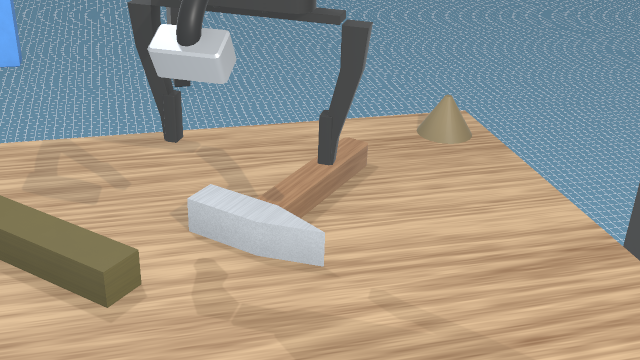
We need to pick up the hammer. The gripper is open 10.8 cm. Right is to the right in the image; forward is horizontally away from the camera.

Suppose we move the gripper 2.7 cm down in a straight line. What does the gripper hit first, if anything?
Nothing
